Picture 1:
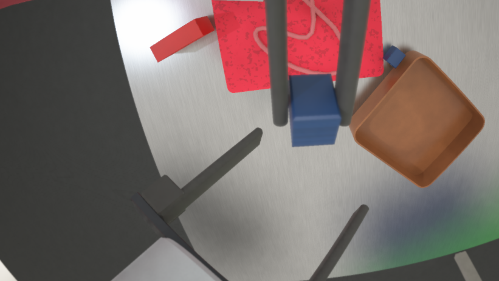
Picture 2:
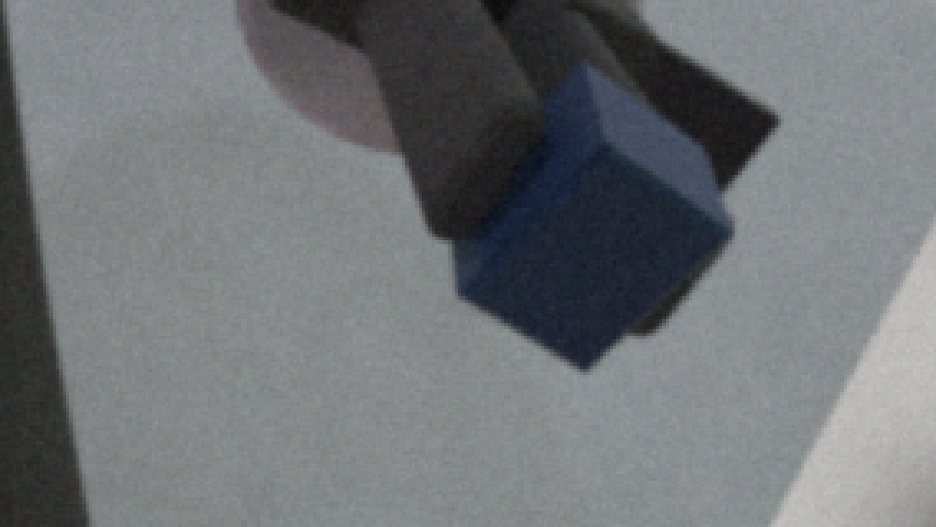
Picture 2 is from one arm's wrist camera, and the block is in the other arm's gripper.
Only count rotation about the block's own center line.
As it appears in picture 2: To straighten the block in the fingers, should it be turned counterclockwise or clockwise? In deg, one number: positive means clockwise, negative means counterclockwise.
-5
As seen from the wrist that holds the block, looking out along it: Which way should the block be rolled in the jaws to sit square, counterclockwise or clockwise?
clockwise
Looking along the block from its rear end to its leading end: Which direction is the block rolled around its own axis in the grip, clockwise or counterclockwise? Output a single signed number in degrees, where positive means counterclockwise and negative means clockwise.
5
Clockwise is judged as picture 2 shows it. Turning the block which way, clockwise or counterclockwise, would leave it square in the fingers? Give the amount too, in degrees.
counterclockwise, 5°
